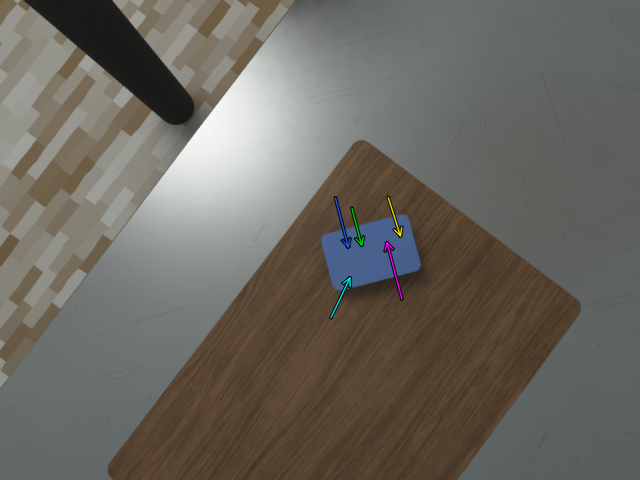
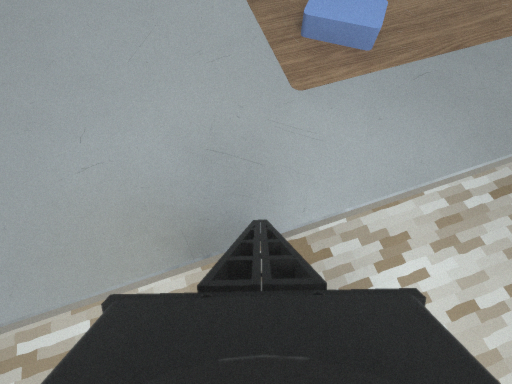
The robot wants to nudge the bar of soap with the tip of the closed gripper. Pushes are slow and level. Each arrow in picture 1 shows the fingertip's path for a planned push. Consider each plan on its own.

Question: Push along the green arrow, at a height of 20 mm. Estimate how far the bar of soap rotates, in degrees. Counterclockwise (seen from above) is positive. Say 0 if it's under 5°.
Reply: 14

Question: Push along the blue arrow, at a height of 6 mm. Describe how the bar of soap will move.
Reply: It slides, and turns counterclockwise by about 20° (seen from above).

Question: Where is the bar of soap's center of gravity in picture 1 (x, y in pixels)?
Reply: (369, 252)

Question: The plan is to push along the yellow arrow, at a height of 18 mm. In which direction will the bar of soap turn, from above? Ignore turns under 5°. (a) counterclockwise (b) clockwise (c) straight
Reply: b

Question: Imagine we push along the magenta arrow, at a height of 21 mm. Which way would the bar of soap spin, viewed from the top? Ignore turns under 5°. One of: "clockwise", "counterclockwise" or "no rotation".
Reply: counterclockwise
